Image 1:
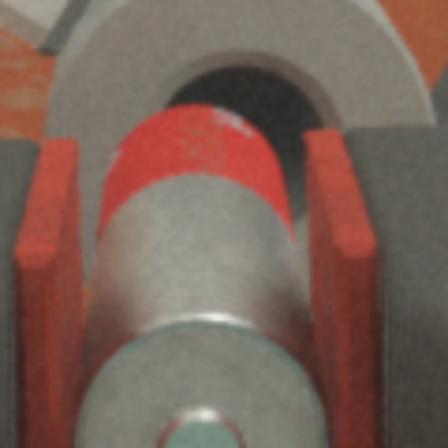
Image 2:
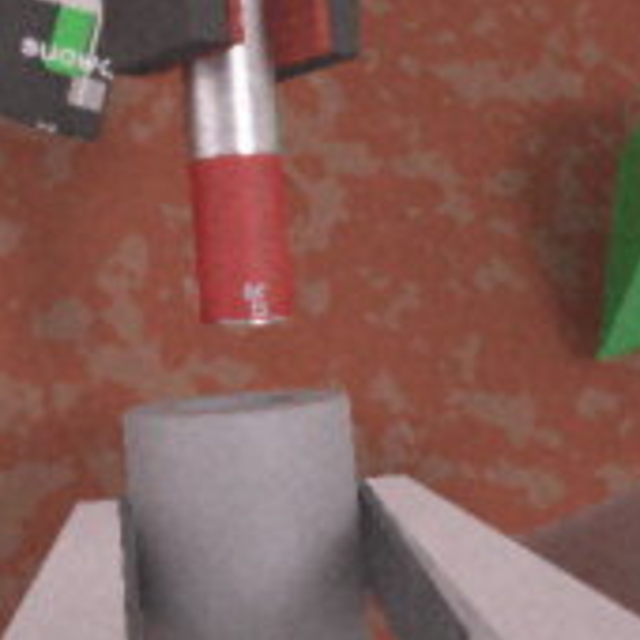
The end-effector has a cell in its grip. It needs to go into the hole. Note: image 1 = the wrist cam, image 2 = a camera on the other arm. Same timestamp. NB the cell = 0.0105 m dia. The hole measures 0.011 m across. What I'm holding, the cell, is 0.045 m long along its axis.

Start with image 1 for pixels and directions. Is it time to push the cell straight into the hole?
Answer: Not yet. Move the cell 0.0031 m to the right. Then guide it straight in.
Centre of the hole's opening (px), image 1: (240, 158)
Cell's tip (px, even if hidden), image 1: (193, 194)
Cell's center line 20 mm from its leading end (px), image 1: (196, 286)
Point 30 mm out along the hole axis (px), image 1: (265, 288)
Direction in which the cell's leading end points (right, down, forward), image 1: [0.00, 0.00, 1.00]
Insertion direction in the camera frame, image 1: [-0.02, 0.00, 1.00]
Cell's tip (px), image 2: (247, 322)
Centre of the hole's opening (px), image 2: (234, 401)
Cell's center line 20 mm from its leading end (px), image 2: (233, 144)
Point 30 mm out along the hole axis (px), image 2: (209, 130)
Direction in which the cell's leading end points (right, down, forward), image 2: [0.07, 1.00, -0.05]
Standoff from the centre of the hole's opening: 0.0085 m
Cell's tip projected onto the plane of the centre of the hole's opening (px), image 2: (254, 398)
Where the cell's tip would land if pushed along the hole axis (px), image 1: (190, 162)

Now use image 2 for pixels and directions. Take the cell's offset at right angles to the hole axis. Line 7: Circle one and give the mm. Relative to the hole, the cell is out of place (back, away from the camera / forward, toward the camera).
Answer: Back, away from the camera, 2.1 mm

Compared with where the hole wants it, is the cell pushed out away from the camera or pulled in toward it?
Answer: Pushed out
